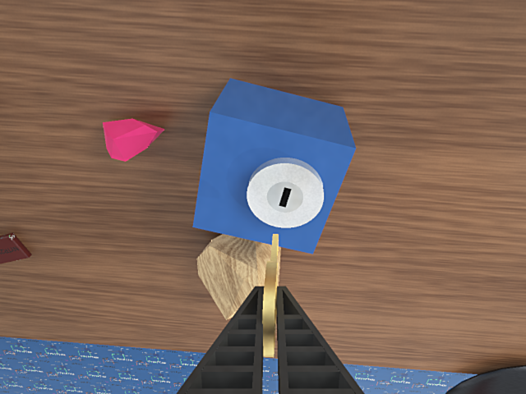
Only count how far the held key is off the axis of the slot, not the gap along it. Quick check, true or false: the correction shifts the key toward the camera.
True
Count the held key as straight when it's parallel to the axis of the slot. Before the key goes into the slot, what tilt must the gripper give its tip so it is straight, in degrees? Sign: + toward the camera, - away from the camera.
+7°
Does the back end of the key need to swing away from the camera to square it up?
Yes
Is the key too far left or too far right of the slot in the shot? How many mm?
Left, 2 mm
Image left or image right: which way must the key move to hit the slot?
Image right
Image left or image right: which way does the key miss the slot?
Image left
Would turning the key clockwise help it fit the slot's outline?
Yes.
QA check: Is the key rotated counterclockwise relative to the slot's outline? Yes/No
Yes
